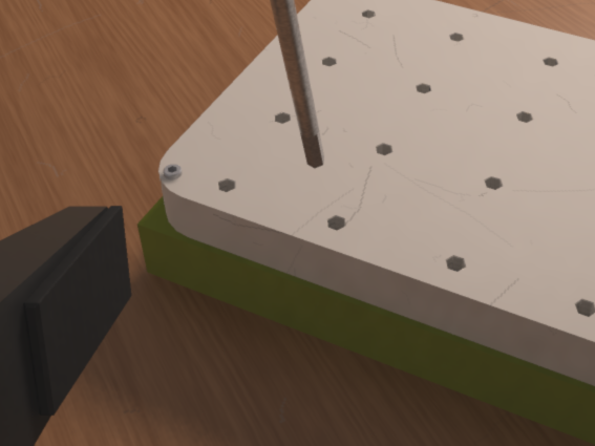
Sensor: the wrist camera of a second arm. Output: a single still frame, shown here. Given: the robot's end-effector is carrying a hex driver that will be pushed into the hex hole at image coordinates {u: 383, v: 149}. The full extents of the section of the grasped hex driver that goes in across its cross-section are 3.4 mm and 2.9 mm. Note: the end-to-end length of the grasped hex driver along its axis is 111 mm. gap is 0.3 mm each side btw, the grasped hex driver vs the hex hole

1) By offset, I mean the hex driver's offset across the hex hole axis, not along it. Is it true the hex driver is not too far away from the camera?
Yes

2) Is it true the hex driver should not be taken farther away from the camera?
No

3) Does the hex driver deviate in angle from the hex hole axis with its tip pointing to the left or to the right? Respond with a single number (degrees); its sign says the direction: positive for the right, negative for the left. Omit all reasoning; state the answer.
5

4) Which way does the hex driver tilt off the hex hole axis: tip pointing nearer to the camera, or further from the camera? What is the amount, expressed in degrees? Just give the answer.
Further, 14°

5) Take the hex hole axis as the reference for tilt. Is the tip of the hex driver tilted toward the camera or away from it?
away

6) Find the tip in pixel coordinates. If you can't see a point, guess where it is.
[316, 161]

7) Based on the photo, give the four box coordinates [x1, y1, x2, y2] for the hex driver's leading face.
[307, 154, 324, 168]

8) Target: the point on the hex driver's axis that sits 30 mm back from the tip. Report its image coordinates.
[293, 53]

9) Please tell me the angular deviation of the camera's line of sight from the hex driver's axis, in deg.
34°

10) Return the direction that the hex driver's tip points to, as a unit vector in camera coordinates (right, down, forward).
[0.05, 0.58, 0.81]

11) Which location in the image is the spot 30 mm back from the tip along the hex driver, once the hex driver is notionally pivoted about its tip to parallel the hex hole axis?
[313, 21]

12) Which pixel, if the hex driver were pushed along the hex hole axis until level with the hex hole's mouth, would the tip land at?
[317, 265]
